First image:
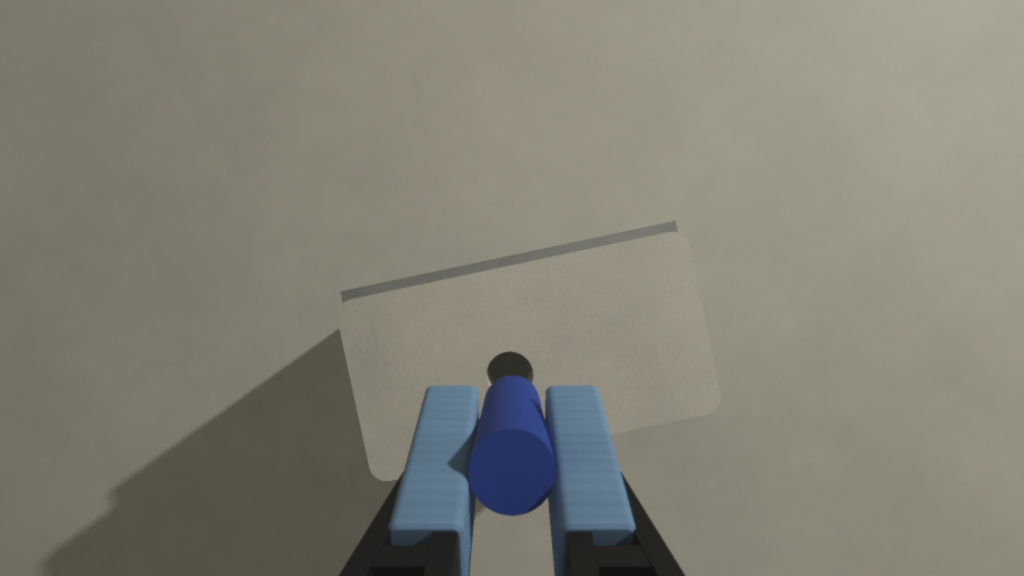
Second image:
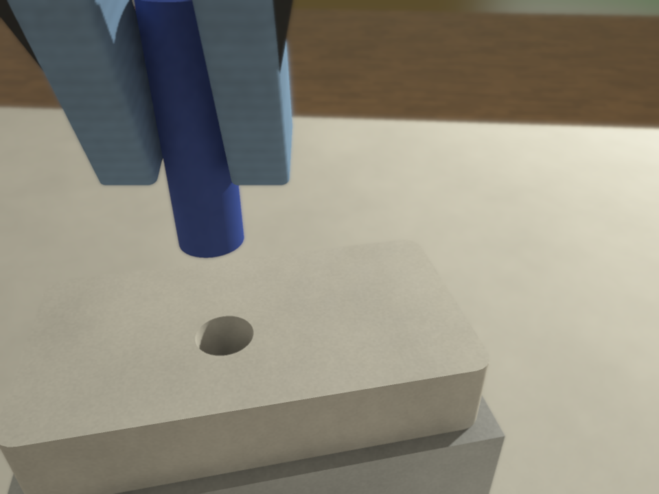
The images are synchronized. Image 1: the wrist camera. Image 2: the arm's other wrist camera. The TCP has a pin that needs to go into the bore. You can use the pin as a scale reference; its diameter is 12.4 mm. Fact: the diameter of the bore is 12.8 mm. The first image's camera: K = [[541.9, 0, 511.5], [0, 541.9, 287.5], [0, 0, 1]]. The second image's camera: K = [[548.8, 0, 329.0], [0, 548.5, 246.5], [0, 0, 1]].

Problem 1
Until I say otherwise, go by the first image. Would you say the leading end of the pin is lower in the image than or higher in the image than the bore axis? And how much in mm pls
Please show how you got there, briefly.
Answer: Tip at (512, 403), bore at (509, 375)
Gap along the axis ≈ 26.3 mm
Pushed straight in, it lands at (512, 381)
Its miss has a component of 6.3 px down in the image
Scale that way ≈ 3.69 px/mm
Offset = 6.3 / 3.69 = 1.7 mm
=> 1.7 mm lower
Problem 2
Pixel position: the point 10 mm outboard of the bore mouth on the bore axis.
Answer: (509, 382)
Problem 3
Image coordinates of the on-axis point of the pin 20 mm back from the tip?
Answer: (512, 427)
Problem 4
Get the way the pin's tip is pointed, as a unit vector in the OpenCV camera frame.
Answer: [0.00, -0.01, 1.00]
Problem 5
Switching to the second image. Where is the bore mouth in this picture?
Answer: (224, 335)
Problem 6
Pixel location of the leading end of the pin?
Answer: (211, 239)
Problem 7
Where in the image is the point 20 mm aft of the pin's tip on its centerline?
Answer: (197, 142)
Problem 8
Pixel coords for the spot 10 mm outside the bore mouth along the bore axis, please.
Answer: (219, 299)
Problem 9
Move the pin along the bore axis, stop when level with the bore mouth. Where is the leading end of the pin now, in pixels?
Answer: (226, 340)
